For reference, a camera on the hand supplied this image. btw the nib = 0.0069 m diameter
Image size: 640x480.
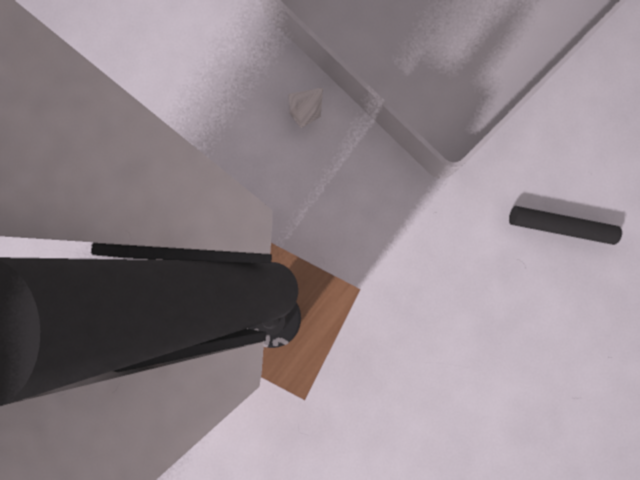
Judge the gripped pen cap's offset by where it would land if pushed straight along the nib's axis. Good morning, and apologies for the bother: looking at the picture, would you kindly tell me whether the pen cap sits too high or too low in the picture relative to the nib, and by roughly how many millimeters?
Too high, by 6.0 mm

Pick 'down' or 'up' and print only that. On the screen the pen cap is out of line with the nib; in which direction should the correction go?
down

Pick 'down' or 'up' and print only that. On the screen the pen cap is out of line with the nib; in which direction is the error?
up

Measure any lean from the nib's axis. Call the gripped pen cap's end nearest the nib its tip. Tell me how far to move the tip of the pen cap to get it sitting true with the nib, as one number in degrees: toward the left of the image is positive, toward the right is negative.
18°

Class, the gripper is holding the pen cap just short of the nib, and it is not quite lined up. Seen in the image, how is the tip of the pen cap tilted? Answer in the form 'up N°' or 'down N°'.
up 5°

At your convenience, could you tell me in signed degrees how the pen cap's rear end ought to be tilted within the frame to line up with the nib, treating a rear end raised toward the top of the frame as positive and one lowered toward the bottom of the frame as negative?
+5°

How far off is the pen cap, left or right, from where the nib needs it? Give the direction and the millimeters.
0.8 mm right
